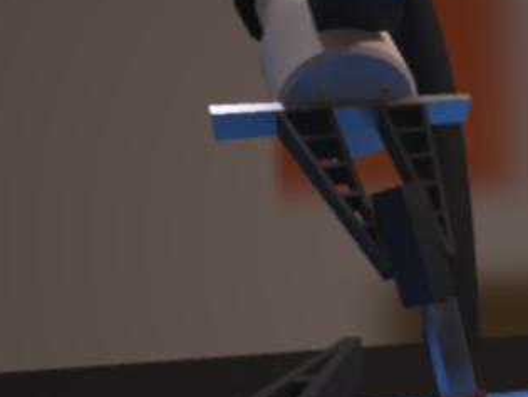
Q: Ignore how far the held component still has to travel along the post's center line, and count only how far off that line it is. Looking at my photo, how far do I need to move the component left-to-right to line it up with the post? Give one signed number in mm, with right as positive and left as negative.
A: +3.2 mm
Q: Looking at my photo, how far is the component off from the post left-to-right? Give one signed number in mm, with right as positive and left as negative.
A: -3.2 mm
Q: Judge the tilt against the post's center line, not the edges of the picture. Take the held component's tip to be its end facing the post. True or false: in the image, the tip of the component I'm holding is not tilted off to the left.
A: True
